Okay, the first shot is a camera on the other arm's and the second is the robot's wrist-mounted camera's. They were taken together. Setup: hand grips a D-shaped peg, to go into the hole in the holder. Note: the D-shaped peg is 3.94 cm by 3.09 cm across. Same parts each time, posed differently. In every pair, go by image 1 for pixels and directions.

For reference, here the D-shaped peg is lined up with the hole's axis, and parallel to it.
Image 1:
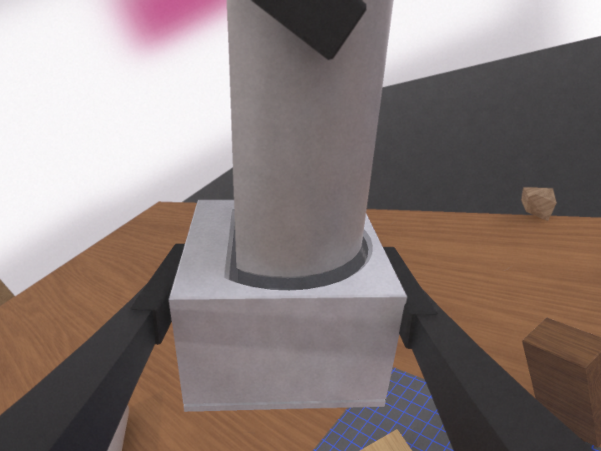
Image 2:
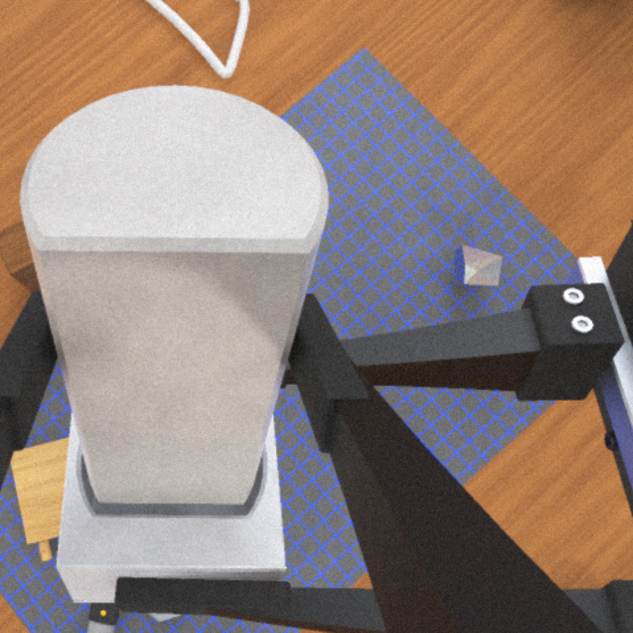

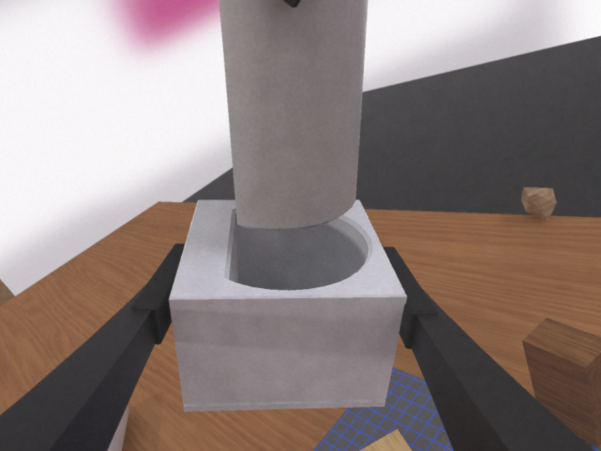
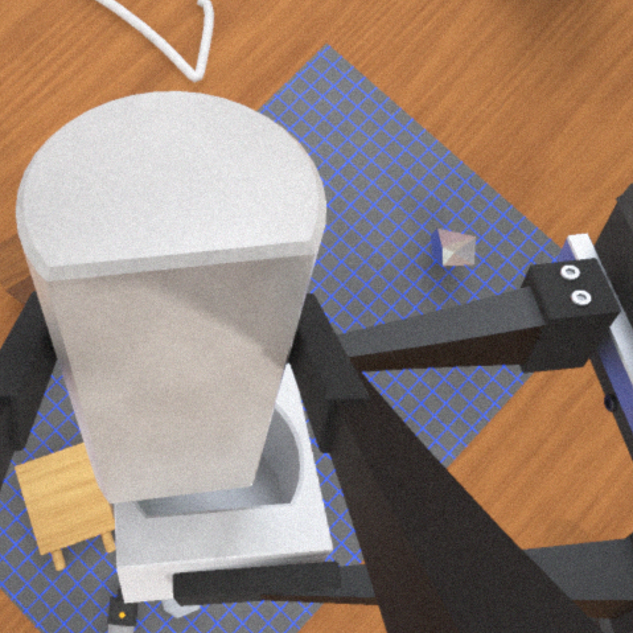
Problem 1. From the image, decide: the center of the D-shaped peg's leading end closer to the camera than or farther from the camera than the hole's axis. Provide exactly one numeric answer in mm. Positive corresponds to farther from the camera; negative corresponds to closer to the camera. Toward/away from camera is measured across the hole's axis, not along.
9.4

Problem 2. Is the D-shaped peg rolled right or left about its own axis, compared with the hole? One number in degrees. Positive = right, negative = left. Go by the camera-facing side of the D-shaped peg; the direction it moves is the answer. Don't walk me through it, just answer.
1.9

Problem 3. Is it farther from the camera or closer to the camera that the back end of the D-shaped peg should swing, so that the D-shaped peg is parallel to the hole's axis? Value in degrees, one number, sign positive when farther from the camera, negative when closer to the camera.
-0.8

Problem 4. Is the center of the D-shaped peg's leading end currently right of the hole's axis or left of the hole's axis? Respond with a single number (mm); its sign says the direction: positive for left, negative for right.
1.1

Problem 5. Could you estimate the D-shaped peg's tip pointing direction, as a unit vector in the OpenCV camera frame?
[0.02, 0.87, 0.49]

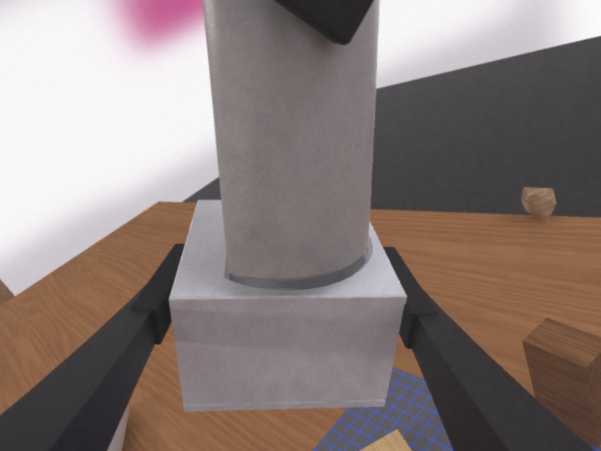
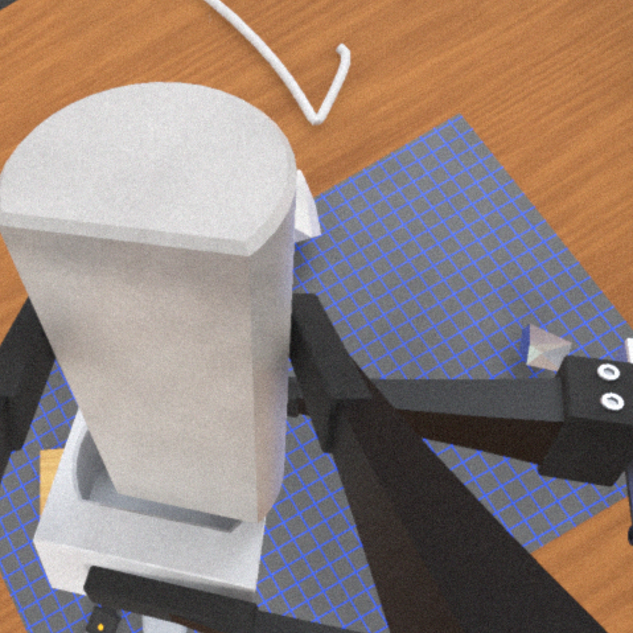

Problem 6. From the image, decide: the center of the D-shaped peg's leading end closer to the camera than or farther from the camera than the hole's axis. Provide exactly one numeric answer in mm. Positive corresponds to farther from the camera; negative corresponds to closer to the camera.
-7.5

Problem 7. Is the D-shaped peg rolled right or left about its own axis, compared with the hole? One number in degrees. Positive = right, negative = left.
-2.9

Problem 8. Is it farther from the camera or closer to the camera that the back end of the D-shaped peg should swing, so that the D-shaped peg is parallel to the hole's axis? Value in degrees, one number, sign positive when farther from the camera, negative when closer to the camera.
-6.7

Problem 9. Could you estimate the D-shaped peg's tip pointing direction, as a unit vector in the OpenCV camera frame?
[0.03, 0.91, 0.40]

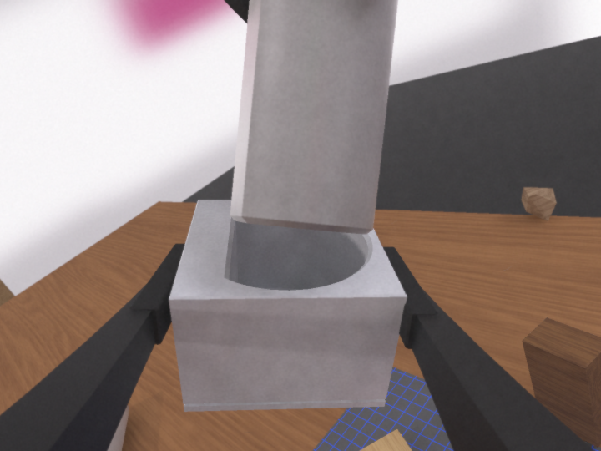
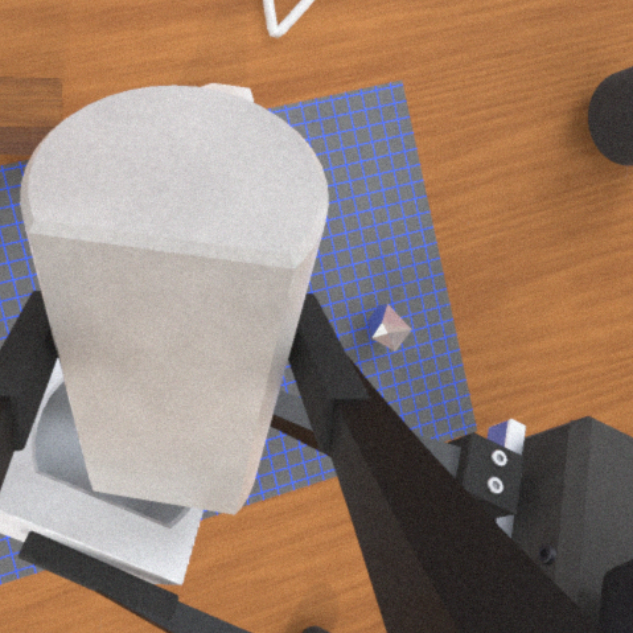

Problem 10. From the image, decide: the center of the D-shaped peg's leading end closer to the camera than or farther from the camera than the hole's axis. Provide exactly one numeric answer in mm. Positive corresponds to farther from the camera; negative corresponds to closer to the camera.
-9.6

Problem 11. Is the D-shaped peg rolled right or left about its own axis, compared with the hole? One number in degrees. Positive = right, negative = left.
6.2

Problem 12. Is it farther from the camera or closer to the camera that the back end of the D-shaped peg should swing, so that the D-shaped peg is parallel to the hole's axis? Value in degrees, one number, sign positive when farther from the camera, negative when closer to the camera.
-26.8

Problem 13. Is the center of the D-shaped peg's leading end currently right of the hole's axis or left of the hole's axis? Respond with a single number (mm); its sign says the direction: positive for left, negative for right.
0.0

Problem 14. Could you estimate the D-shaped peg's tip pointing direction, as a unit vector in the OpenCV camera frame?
[-0.10, 0.99, 0.07]

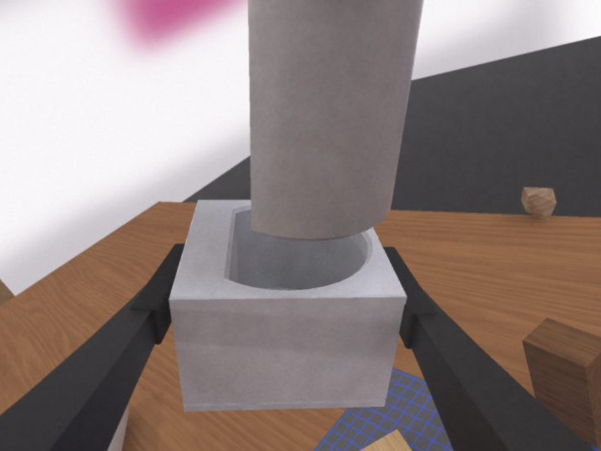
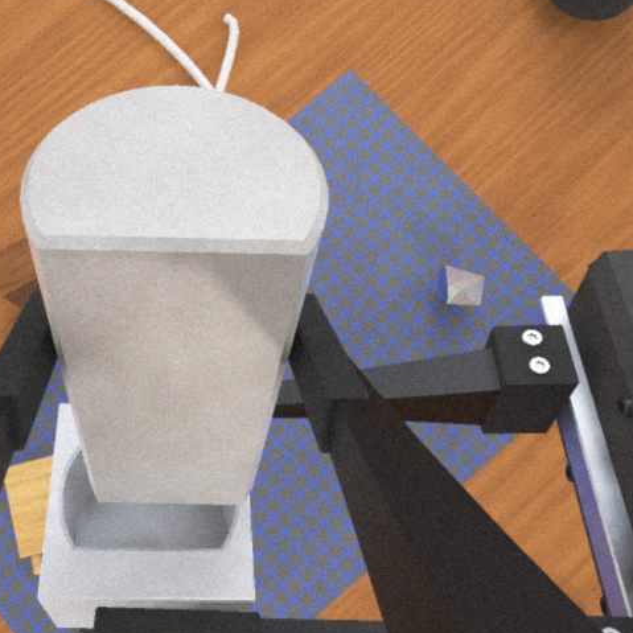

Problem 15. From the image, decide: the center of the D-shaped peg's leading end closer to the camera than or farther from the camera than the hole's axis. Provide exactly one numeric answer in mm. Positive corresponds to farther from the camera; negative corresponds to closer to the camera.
-5.2

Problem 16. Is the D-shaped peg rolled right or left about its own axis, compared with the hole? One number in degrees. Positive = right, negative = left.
-0.9

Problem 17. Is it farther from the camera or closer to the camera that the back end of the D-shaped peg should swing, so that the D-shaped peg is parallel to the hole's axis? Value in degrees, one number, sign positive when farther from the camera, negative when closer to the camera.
0.0

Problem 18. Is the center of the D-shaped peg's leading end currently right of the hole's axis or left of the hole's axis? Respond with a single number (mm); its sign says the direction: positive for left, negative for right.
-4.2

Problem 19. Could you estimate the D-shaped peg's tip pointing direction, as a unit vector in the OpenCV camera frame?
[-0.02, 0.86, 0.51]
